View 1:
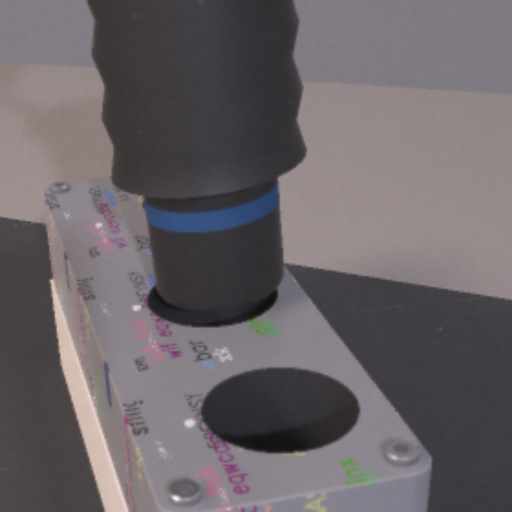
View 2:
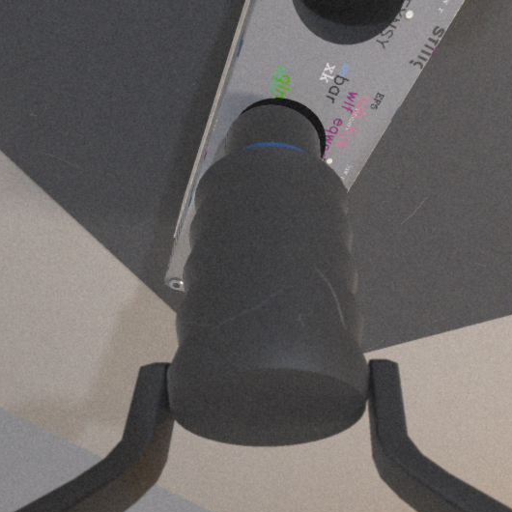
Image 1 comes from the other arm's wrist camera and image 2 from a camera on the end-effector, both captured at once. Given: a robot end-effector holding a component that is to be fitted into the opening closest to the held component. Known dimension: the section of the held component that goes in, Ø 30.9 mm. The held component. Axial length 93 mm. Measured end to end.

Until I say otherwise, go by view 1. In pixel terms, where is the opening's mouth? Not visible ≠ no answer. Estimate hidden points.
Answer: [211, 295]
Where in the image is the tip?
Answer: [220, 283]
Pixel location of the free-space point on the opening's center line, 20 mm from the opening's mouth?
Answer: [209, 219]
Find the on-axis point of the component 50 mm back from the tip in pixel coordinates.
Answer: [197, 74]
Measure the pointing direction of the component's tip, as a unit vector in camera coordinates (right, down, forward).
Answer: [0.17, 0.84, 0.52]
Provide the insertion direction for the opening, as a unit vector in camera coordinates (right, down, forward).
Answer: [0.11, 0.82, 0.56]
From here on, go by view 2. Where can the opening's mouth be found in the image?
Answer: [279, 142]
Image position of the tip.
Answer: [273, 144]
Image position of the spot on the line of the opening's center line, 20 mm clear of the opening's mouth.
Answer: [277, 177]
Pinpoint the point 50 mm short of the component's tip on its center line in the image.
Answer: [271, 259]
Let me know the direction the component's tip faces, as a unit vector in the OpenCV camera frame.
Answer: [-0.05, -0.78, 0.62]
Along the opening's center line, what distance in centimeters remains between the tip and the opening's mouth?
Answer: 0.3 cm
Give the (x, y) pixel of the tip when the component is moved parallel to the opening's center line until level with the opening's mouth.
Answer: [273, 139]
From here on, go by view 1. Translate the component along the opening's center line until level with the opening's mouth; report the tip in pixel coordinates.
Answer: [220, 294]
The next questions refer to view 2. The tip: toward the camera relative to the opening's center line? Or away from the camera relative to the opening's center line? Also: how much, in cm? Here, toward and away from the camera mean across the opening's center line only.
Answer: Toward, 0.1 cm
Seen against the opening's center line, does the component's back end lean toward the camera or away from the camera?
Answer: Away
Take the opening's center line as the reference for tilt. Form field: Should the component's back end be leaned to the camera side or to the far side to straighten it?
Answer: The back end should be leaned 4° to the camera side.
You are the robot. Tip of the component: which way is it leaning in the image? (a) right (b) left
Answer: b
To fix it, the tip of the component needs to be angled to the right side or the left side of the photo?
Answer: It needs to be angled to the right side.
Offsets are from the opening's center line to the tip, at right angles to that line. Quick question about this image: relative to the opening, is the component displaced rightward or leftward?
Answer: It's displaced leftward.
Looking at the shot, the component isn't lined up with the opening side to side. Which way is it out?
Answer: Left
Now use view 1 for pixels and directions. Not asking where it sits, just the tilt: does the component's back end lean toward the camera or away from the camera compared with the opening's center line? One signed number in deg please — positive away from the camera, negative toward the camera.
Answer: 2
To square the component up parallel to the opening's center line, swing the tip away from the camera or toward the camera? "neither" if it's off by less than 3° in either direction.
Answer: neither
